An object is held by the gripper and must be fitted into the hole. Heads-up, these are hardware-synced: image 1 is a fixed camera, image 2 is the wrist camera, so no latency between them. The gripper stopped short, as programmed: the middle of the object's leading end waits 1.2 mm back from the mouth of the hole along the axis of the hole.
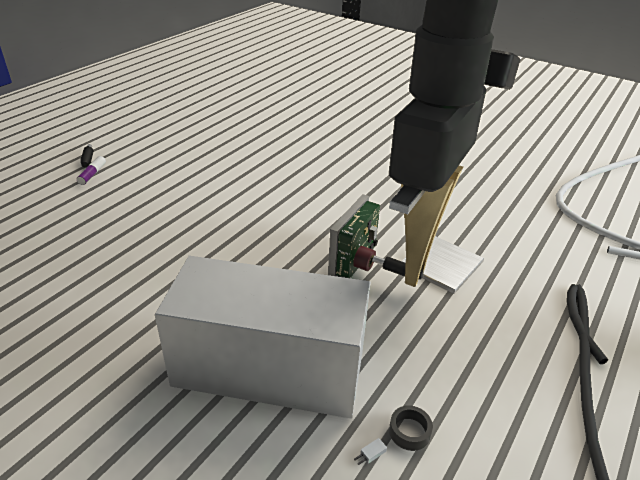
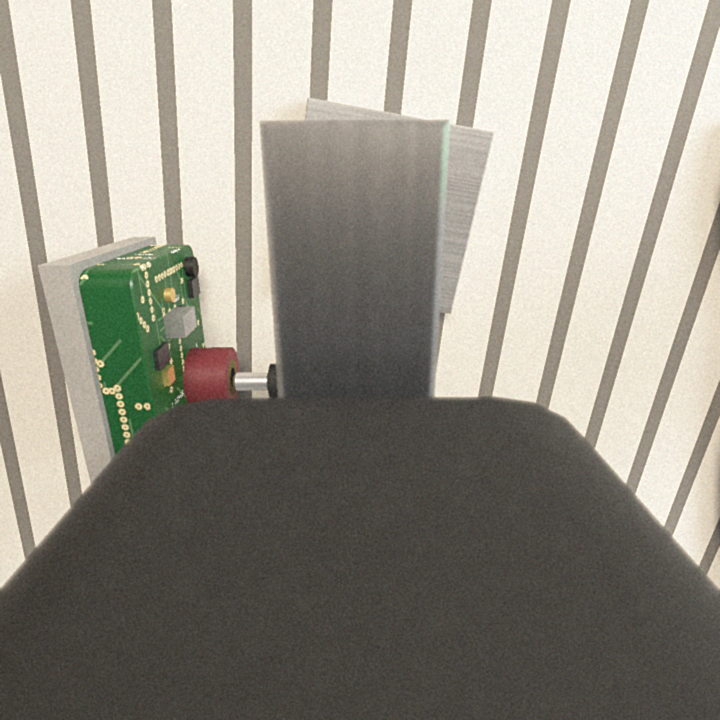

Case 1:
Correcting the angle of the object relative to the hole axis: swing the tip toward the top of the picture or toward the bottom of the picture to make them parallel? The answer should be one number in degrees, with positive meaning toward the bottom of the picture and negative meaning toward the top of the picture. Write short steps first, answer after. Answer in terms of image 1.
Tip at (372,258)
30 mm back along its center line: (406,270)
If it were straight, that would be at (406,270)
The difference has a component of 0.5 px toward the top of the picture
At about 1.24 px/mm, that's 0.5 / 1.24 = 0.4 mm
Its rear end leans asin(0.4 / 30) = 1° that way, so its tip points toward the bottom of the picture
Answer: -1
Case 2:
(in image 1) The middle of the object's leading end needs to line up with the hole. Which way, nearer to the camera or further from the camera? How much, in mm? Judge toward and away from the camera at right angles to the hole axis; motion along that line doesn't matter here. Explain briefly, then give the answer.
Image 1: tip at (372,258), hole at (371,261)
Image 2: tip at (234,381), hole at (232,377)
Let g be the gap along the axis, d the offset away from image 1's camera, and s the offset downward in image 1
s ≈ -2.5 mm
In image 1 it looks 0.6 mm out along the axis: 0.96 g + 0.27 d = 0.6
In image 2 it looks 1.3 mm across the axis (down is positive): -0.95 d + 0.31 s = 1.3
Solving: g = 1.2 mm, d = -2.2 mm
Answer: 2.2 mm further
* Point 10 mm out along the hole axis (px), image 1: (382,265)
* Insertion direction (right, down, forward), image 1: [-0.87, -0.32, 0.38]
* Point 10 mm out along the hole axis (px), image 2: (265,376)
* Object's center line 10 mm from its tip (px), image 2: (267,381)
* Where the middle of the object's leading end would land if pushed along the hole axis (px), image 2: (230,381)
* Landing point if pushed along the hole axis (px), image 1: (371,257)
